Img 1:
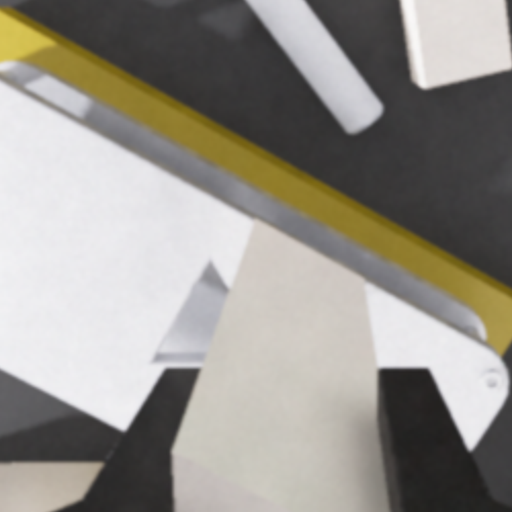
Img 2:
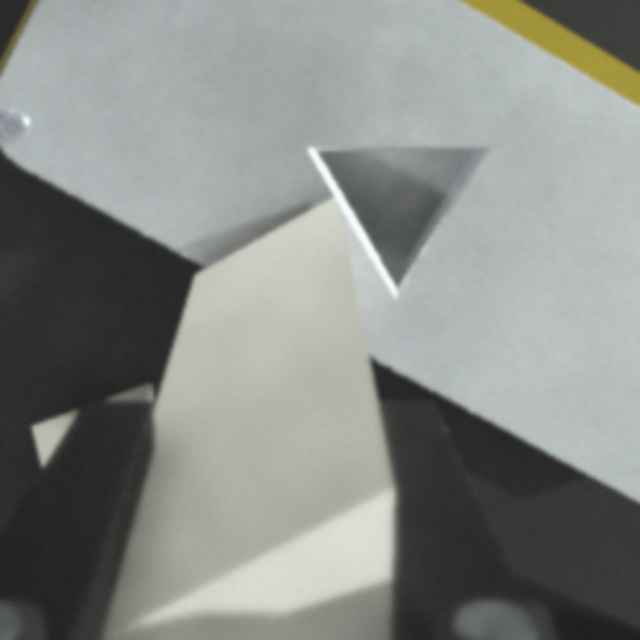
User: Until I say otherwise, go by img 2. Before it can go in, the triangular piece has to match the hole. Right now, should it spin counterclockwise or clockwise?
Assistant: clockwise
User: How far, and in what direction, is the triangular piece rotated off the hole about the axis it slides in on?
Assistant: 30 degrees counterclockwise
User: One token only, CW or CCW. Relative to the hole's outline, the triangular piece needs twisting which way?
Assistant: CW
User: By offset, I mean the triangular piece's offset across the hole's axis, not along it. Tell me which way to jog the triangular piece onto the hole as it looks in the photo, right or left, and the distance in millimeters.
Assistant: Right, 19 millimeters
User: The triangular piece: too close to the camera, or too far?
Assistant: Too far
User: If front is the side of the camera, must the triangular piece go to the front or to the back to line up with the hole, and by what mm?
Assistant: To the front, 8 mm.
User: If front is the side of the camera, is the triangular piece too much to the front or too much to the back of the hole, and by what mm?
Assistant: Too much to the back, 8 mm.
